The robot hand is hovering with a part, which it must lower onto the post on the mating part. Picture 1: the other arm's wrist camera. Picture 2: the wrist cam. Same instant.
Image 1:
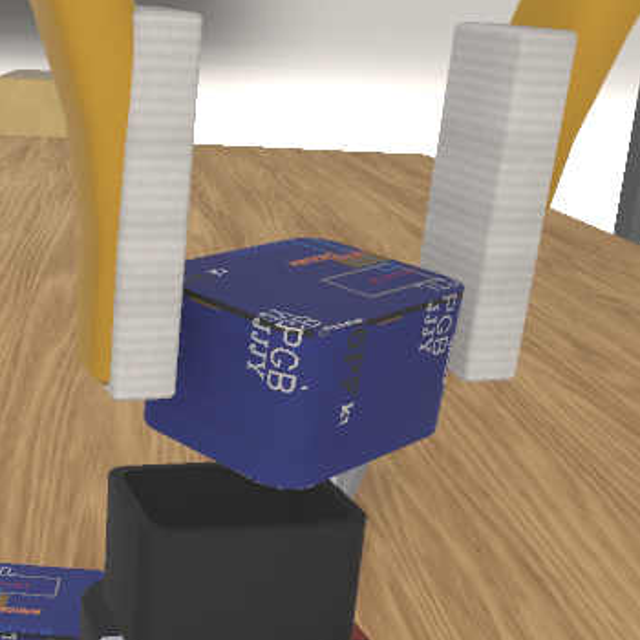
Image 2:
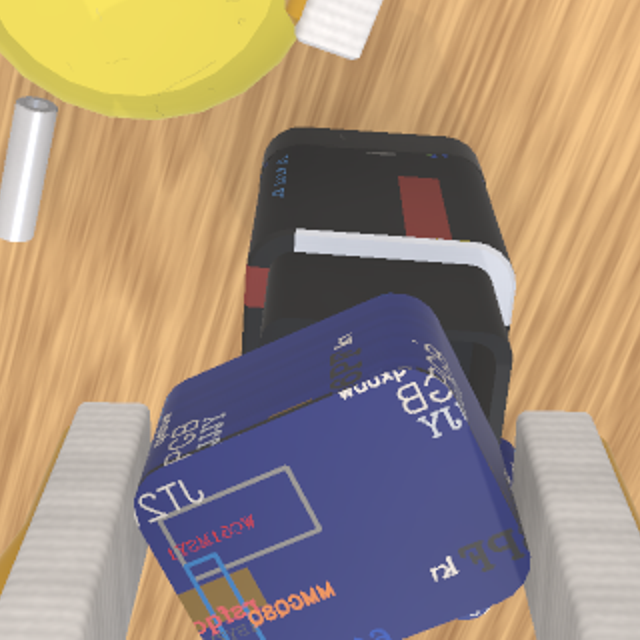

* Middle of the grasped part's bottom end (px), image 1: (290, 423)
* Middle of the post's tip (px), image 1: (233, 493)
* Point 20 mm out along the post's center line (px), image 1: (244, 346)
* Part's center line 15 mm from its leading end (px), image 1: (306, 312)
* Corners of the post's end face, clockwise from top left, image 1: (103, 466), (307, 457), (376, 522), (144, 536)
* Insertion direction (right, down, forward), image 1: [-0.04, 0.95, 0.32]
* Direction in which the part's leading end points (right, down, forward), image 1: [-0.07, 0.91, 0.41]
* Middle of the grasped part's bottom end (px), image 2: (331, 437)
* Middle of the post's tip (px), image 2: (379, 409)
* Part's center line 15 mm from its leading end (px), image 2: (330, 510)
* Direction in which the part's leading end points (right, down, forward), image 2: [0.06, -0.25, 0.97]
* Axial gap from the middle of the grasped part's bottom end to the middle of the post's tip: 10.5 mm
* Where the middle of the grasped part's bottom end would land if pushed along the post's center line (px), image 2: (331, 386)
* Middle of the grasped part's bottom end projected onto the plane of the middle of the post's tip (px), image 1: (283, 499)
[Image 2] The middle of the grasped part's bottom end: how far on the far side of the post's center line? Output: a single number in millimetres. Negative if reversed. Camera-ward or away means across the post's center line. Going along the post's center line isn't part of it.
-3.4
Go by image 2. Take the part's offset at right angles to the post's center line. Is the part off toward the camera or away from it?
toward
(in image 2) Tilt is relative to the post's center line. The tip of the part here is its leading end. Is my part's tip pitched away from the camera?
Yes.
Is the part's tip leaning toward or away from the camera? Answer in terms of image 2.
It's leaning away from the camera.
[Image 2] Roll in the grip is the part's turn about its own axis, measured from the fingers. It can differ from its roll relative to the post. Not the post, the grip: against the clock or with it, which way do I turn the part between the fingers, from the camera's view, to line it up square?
with
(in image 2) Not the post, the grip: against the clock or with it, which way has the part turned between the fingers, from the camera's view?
against
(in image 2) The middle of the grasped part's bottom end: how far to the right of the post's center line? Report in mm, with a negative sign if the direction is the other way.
-5.7
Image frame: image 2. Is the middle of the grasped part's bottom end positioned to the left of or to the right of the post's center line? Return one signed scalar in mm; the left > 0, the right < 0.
5.7
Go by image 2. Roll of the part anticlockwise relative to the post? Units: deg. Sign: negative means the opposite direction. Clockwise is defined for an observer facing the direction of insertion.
30
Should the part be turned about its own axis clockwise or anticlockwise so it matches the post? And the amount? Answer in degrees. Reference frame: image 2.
Clockwise, 30°
